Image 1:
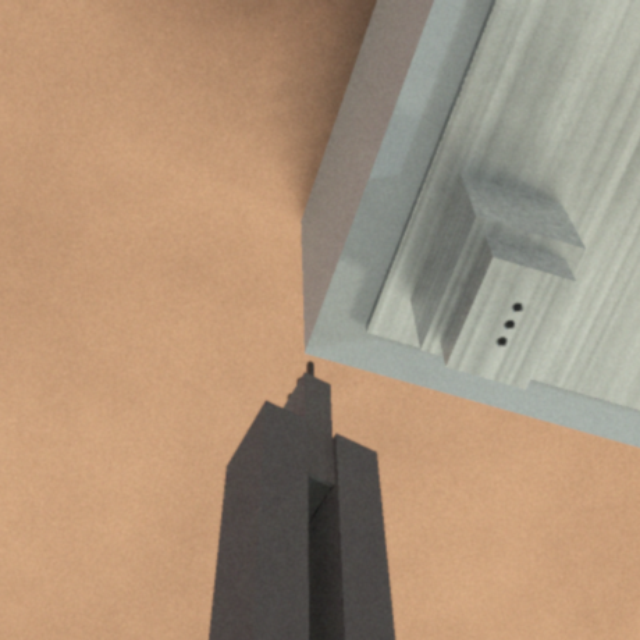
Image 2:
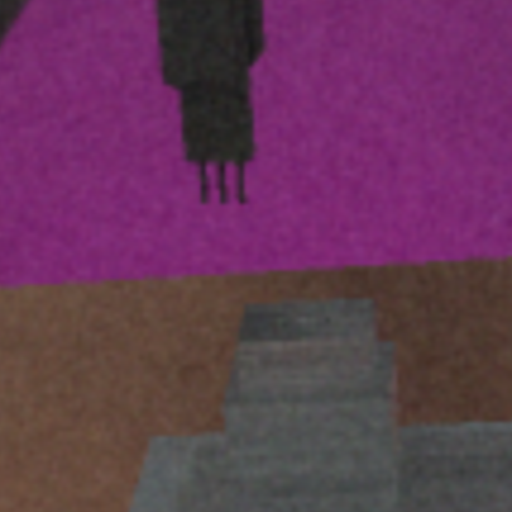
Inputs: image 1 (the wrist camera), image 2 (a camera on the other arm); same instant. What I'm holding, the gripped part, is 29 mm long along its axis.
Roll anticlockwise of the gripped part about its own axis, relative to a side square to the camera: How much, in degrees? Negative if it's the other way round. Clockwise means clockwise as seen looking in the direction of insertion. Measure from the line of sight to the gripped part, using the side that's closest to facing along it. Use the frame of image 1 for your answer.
-27.8
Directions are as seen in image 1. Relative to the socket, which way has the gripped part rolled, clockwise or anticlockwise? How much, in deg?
Clockwise, 10.1 degrees
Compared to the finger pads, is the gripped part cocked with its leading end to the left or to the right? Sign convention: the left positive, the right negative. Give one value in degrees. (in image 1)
0.0
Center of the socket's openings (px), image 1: [509, 325]
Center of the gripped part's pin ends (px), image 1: [300, 380]
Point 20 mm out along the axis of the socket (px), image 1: [537, 403]
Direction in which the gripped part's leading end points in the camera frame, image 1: [0.06, -0.46, 0.89]
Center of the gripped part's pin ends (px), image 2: [223, 203]
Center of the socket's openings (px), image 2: [306, 320]
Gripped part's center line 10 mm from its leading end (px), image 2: [218, 132]
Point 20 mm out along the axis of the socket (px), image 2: [294, 170]
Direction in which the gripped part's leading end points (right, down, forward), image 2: [0.02, 0.95, 0.31]
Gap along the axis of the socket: 6.2 mm
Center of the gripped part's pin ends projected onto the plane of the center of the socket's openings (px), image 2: [227, 245]
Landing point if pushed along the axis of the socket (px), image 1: [300, 357]
